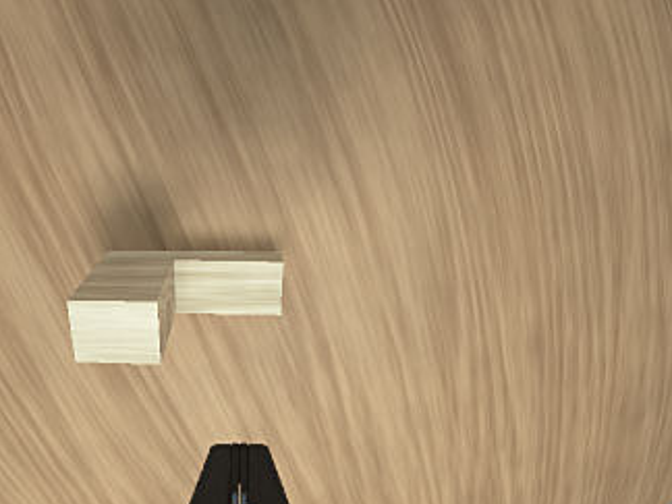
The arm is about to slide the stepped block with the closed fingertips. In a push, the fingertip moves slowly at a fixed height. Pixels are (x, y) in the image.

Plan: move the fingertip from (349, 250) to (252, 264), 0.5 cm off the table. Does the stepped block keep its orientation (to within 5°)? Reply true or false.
true
